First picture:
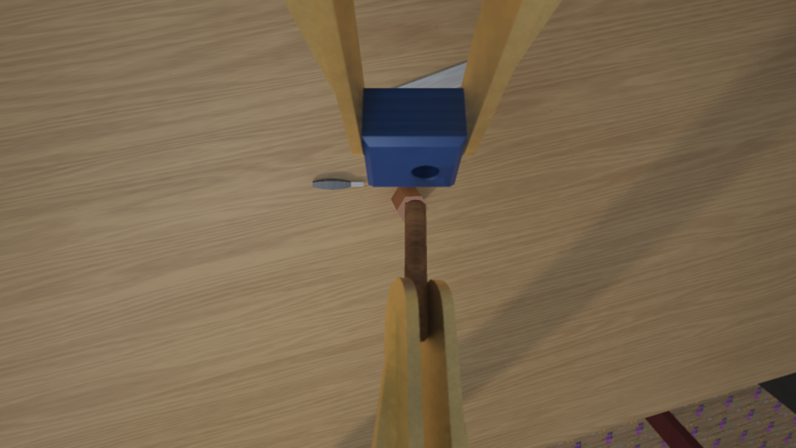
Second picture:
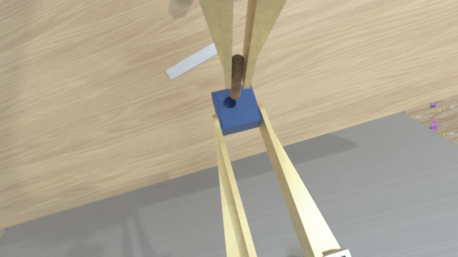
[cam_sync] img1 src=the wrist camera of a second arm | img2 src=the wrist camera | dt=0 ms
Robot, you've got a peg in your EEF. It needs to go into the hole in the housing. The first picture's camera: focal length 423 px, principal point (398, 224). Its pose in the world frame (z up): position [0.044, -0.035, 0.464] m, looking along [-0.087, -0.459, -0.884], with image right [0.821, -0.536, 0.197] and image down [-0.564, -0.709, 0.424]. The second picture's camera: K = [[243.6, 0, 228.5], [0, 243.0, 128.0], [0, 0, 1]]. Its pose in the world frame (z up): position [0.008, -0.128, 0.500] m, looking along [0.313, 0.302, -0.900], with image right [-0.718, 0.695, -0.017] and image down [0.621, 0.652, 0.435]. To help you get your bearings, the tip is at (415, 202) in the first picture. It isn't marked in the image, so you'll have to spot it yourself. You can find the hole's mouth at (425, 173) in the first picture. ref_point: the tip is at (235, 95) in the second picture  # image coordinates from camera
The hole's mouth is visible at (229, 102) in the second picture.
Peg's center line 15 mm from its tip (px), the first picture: (415, 250)
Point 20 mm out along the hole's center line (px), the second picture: (229, 88)
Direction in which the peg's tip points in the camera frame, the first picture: [0.01, -0.93, 0.36]
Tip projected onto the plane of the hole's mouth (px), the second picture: (234, 102)
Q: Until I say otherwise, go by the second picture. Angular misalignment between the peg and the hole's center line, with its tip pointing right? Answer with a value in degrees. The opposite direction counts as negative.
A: 0
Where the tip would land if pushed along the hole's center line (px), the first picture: (414, 171)
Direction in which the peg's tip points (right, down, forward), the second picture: [-0.01, 0.33, 0.94]
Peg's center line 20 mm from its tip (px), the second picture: (236, 79)
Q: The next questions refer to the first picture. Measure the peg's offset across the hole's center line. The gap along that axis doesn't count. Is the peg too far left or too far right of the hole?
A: left
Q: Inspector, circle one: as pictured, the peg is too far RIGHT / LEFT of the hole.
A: Left
